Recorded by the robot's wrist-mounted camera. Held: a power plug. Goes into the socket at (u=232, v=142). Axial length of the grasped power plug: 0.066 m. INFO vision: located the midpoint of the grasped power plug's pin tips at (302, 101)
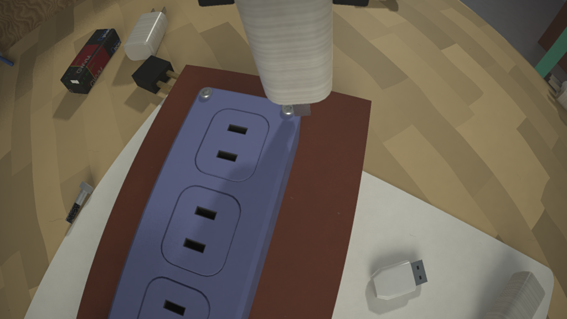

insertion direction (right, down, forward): [0.00, 0.43, 0.90]
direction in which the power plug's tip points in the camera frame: [0.13, 0.37, 0.92]
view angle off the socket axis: 31°
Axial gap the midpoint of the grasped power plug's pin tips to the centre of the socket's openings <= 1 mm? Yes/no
no
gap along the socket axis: 8 mm
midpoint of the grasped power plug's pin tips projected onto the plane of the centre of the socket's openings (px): (301, 112)
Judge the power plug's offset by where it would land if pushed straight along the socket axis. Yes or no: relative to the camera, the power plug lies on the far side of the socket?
Yes
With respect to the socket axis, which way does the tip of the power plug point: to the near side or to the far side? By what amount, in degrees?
far side, 3°
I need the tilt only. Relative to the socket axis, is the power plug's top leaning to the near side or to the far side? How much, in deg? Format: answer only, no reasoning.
near side, 3°
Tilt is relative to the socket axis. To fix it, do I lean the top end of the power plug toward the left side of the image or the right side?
Right side
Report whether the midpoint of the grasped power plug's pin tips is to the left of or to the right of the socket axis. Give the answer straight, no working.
right
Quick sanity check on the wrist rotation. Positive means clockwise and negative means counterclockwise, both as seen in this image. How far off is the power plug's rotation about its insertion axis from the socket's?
-15°
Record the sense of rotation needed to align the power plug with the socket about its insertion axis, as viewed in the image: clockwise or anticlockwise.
clockwise
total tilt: 9°
